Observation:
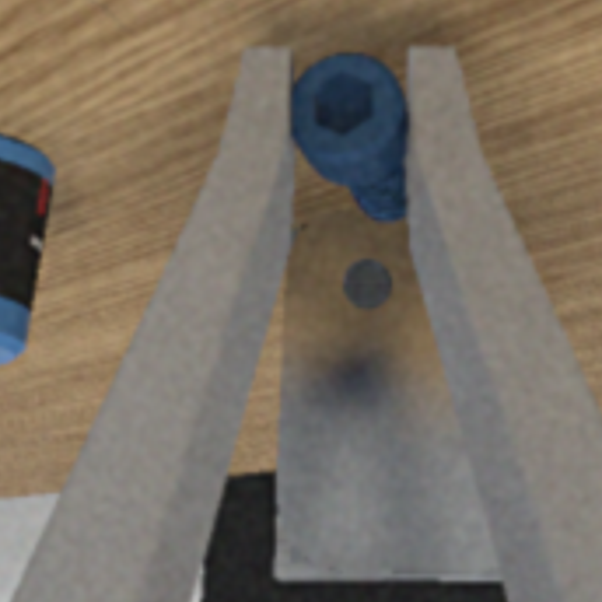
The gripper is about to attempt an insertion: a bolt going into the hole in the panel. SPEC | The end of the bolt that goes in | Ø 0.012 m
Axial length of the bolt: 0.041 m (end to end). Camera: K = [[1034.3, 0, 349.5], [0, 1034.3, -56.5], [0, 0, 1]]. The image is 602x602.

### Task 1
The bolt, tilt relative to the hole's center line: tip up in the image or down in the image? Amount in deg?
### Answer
0 degrees
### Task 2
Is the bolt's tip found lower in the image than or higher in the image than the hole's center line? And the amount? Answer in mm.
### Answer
4.5 mm lower
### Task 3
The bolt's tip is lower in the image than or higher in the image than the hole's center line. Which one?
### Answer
lower
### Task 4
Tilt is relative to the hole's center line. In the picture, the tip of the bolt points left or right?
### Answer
right
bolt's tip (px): [387, 192]
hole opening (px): [367, 283]
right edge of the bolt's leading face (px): [418, 190]
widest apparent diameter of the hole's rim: 51 px
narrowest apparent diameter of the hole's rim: 49 px
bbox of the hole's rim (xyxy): [342, 258, 392, 309]
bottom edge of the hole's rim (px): [367, 309]
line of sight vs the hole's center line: 15 degrees
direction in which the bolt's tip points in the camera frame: [0.20, 0.53, 0.82]
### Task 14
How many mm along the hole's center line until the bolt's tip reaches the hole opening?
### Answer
Hard to tell from nearly end-on: about 67 to 96 mm. A look from the side would settle it.
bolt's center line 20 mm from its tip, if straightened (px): [391, 153]
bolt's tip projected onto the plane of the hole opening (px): [377, 301]
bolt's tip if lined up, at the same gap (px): [373, 169]
